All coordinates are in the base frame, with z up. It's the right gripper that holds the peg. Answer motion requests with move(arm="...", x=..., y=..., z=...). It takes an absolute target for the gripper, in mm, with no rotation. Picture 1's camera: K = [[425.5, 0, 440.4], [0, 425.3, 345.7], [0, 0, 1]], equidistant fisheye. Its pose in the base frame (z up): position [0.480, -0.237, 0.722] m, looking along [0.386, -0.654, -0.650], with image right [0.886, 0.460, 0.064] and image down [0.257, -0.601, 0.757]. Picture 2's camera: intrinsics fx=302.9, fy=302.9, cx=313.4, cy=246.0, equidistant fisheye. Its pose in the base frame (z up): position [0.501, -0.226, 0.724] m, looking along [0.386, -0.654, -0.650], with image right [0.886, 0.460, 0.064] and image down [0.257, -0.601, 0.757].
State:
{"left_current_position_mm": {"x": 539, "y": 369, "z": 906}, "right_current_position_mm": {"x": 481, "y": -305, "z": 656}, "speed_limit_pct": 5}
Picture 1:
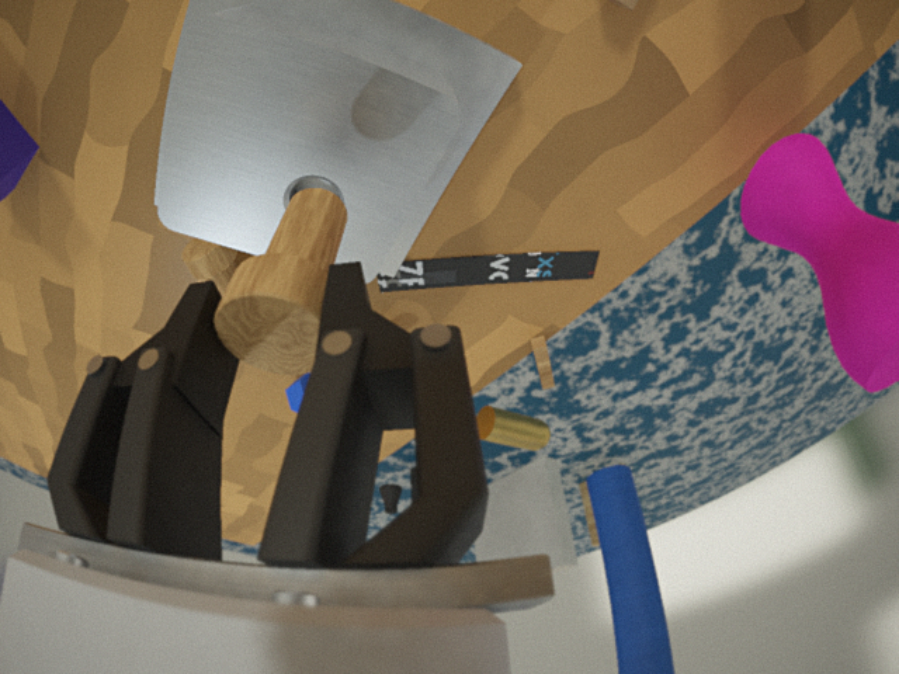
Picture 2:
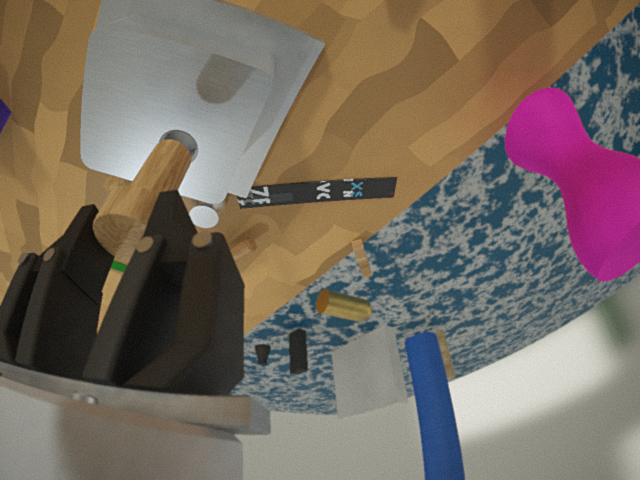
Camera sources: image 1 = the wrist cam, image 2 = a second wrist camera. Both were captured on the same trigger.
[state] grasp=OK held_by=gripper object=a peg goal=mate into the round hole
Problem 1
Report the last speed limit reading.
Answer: 5%

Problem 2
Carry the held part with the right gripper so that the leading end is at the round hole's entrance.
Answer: move(arm="right", x=479, y=-316, z=633)
